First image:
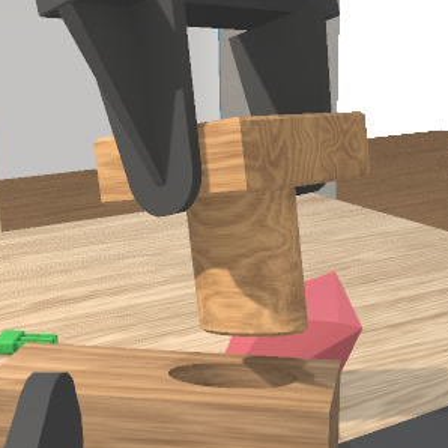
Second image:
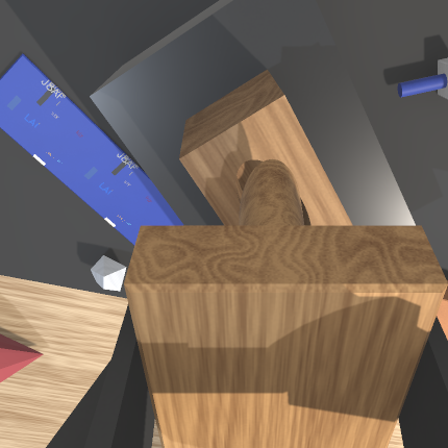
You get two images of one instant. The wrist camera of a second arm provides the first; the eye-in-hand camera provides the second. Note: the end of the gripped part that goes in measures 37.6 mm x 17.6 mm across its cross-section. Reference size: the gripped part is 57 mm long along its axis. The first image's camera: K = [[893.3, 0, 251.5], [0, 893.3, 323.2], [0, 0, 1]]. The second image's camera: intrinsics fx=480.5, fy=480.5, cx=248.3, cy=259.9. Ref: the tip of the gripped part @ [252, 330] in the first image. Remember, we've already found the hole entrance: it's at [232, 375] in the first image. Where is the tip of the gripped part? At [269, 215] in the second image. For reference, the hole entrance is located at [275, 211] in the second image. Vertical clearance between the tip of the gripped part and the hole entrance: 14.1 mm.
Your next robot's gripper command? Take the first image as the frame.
Swing the gripped part's back end 5° to the right and 10° nearer to the camera, pivoting on its tip. Roll it 30° anticlockwise, as seen from its back end. Shift the gripped part 6.0 mm to the left and 0.7 mm further from the camera. Then slide it straight in.
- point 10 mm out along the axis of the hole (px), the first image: [231, 343]
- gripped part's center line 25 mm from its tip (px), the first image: [243, 242]
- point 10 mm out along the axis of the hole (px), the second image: [279, 225]
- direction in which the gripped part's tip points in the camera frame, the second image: [0.00, -0.65, 0.76]
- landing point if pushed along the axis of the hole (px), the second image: [264, 197]
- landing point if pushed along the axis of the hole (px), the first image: [253, 376]
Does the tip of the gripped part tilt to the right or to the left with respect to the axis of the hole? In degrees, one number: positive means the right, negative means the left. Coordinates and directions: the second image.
7
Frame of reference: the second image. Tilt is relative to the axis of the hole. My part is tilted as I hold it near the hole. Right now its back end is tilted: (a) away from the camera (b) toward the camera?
a
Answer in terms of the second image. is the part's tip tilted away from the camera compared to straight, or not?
no
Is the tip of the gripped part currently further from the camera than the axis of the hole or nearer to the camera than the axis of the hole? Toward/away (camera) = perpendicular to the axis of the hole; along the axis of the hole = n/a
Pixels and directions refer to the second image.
nearer
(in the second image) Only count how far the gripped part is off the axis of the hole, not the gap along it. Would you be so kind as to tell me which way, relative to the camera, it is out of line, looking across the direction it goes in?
Toward the camera
